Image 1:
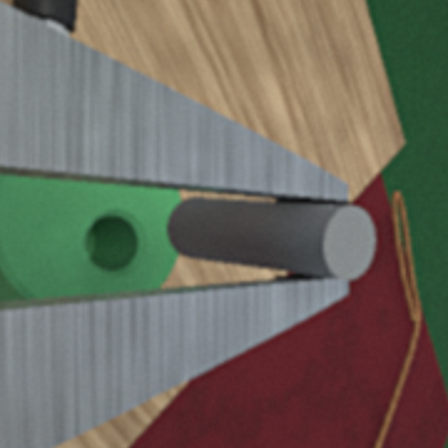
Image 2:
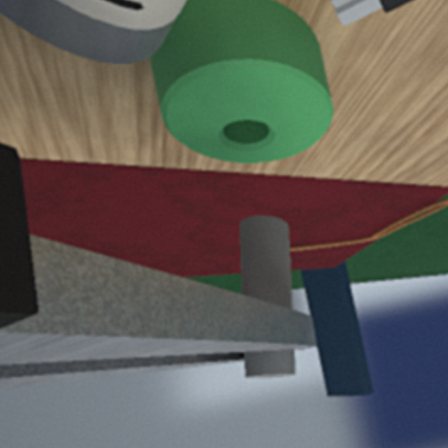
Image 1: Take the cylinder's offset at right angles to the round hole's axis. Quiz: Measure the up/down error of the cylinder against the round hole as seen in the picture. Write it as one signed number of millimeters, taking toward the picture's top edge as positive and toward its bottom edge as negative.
+5 mm

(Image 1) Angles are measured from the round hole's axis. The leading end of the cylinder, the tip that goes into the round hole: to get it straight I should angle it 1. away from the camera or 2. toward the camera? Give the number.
2

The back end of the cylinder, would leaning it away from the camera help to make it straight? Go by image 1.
Yes

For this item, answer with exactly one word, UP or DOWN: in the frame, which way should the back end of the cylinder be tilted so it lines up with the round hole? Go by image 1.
UP

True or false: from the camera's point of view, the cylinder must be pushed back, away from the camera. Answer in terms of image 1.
True

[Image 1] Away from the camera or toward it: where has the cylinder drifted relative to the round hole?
Toward it

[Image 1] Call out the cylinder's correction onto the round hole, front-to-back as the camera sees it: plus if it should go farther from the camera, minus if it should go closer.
+8 mm
